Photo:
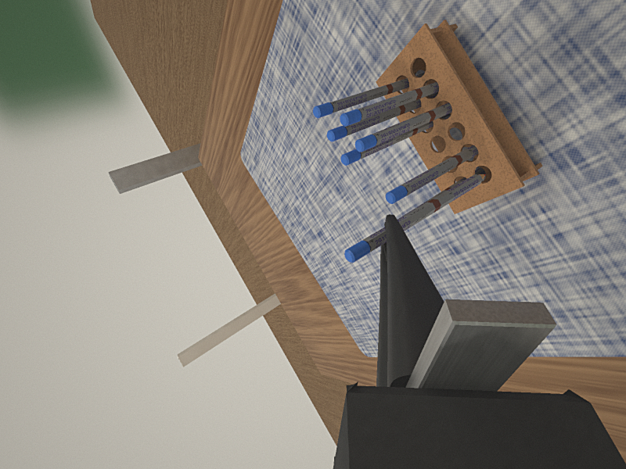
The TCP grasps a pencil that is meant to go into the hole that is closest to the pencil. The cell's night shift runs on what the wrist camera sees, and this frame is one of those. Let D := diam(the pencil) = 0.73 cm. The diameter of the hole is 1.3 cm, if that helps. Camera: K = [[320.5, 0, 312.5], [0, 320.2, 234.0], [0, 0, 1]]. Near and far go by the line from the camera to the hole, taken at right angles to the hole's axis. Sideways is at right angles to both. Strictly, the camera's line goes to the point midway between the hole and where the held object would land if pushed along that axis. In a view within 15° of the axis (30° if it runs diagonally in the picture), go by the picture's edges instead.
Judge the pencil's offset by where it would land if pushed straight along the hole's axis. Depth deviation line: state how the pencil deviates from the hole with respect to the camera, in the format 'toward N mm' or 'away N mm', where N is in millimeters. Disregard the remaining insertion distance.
toward 6.0 mm
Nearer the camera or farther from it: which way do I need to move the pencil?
Farther from it.
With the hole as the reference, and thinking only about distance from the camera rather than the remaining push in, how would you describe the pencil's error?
Closer to the camera than the target
